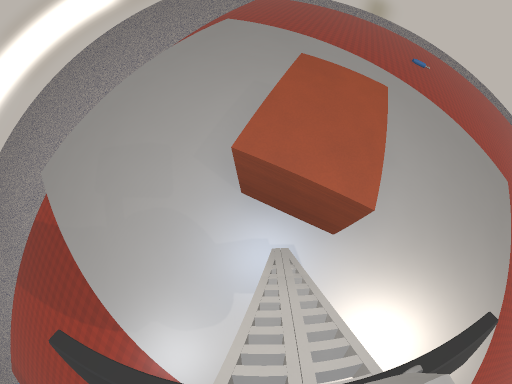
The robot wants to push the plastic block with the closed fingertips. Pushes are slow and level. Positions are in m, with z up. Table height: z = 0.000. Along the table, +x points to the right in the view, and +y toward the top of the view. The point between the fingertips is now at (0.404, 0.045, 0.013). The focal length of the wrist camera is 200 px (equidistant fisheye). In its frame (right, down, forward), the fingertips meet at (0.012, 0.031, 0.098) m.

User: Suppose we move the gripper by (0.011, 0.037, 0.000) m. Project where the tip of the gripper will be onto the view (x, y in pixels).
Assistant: (297, 187)

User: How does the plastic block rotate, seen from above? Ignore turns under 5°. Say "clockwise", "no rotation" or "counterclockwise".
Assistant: no rotation
